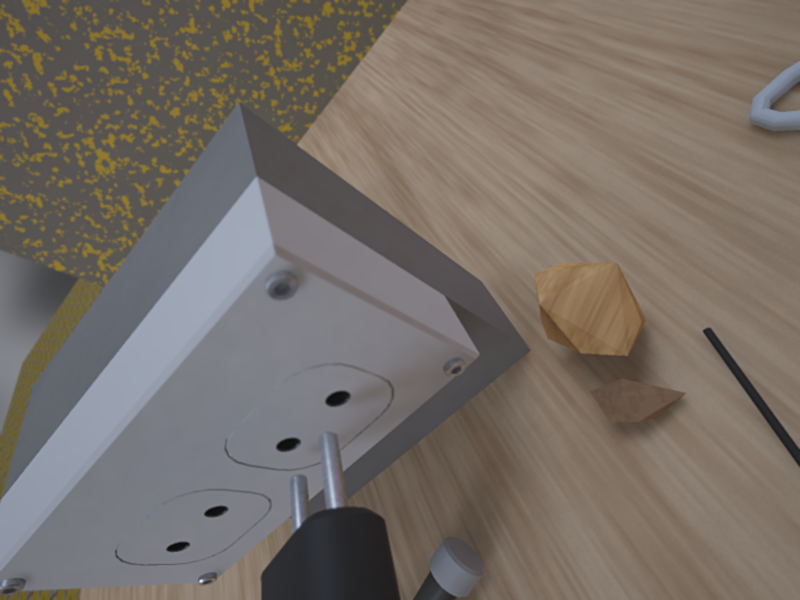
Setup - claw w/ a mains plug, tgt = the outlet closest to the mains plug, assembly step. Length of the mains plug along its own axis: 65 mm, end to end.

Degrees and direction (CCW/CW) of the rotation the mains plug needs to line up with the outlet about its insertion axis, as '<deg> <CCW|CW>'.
17 CW

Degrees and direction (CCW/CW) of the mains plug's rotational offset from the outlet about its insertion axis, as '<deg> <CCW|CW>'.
17 CCW

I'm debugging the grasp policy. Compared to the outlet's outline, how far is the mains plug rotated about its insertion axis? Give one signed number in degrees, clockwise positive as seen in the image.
-17°

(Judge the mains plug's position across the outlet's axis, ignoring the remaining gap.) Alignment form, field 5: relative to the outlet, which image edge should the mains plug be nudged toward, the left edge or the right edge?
Right edge

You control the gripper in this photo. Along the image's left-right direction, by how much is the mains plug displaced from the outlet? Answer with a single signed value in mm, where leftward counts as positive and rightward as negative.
+2 mm

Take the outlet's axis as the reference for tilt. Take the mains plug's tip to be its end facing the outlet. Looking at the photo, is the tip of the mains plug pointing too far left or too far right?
It's pointing too far right.

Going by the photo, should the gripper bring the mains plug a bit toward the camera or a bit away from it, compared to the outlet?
A bit toward the camera, 5 mm.
